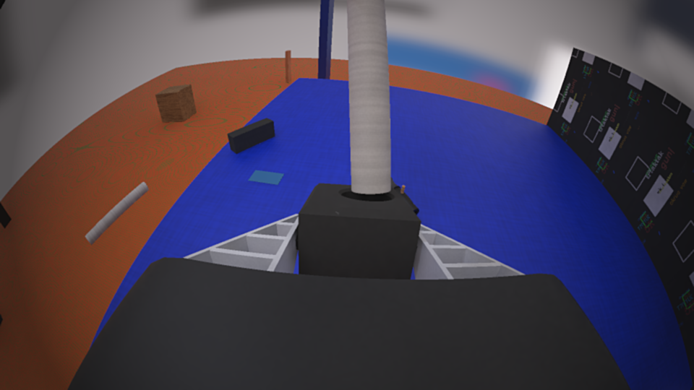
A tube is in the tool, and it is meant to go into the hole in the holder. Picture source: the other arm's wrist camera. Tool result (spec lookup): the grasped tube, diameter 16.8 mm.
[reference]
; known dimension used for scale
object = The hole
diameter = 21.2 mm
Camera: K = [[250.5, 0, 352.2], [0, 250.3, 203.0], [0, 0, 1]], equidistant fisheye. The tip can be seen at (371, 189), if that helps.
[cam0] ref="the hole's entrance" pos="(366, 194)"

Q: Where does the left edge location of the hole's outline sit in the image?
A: (341, 191)
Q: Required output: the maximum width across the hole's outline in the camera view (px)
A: 51 px
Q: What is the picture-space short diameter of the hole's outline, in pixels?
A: 12 px
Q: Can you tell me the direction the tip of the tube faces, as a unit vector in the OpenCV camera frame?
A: [0.02, 0.97, 0.24]
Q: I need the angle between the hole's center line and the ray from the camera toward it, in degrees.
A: 77 degrees
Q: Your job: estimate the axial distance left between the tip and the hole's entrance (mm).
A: 1.1 mm
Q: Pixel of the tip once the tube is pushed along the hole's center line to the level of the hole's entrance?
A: (370, 192)
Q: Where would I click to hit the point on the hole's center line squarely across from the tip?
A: (367, 191)
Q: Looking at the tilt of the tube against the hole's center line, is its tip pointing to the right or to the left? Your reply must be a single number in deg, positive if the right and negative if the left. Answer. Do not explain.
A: +6
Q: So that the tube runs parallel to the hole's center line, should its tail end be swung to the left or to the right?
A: right
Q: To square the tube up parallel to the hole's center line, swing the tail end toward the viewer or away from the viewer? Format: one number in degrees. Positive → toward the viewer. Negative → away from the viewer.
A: +1
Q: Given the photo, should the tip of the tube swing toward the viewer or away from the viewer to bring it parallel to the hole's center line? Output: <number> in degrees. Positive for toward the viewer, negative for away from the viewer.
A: -1
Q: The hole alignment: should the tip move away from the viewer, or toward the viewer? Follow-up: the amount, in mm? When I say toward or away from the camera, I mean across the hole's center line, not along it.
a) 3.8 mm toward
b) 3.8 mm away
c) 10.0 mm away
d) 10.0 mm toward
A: a
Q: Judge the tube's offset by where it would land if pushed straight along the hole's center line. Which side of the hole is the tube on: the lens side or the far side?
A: the far side
